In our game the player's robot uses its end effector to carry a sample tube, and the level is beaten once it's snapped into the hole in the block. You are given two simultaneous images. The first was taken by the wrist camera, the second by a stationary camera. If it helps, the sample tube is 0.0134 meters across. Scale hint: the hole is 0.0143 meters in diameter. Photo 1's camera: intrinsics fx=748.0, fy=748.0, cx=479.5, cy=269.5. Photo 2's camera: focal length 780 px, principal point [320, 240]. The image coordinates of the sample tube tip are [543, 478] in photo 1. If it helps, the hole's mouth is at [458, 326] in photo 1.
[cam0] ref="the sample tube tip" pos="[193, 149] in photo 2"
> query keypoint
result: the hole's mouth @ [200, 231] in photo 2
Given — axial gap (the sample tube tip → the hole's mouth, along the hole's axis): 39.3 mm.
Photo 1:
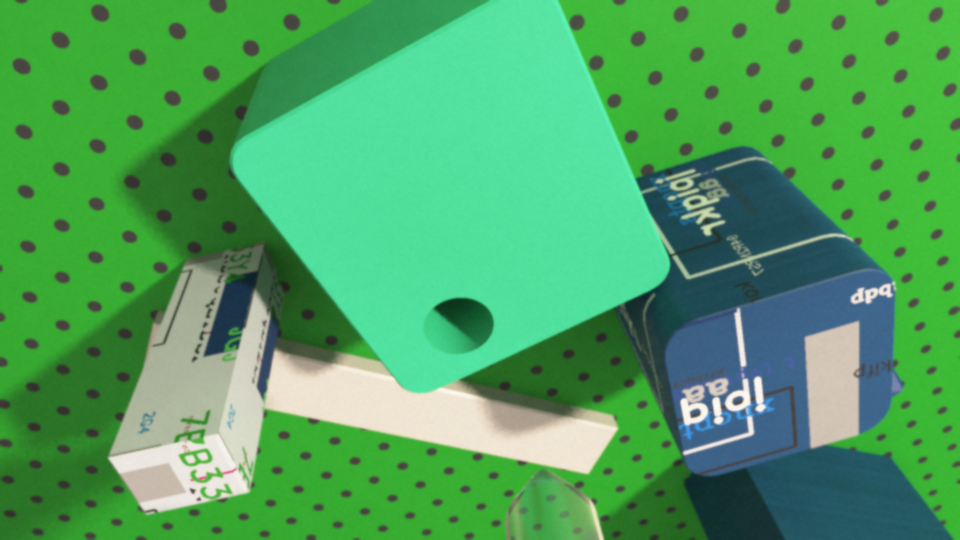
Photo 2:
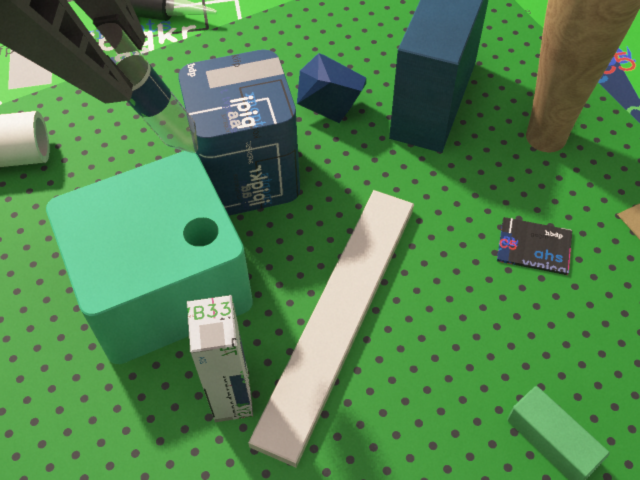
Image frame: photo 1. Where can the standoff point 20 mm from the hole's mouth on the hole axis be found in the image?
[469, 393]
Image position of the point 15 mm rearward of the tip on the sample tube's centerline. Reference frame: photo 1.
[553, 535]
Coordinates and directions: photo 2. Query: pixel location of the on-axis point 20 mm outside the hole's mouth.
[193, 202]
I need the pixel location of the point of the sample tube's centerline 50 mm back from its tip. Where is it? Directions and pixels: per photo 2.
[122, 63]
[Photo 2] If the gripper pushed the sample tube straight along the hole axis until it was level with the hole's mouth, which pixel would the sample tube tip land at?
[207, 211]
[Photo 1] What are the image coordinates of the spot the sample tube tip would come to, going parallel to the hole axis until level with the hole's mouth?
[507, 330]
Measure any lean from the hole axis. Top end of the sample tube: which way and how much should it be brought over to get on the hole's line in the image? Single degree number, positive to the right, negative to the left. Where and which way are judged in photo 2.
19°
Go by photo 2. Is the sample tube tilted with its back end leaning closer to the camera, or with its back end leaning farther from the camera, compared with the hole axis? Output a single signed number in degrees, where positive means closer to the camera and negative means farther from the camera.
1
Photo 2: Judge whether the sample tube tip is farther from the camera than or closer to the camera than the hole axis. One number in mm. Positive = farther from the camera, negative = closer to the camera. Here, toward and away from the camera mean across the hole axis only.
9.1
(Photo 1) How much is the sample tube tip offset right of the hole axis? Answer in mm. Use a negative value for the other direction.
9.6
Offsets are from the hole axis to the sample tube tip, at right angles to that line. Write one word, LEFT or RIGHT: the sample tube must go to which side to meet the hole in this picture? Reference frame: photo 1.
LEFT
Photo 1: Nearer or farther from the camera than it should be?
farther
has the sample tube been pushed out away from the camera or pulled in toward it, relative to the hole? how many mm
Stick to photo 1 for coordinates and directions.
pushed out away from the camera, 3.4 mm
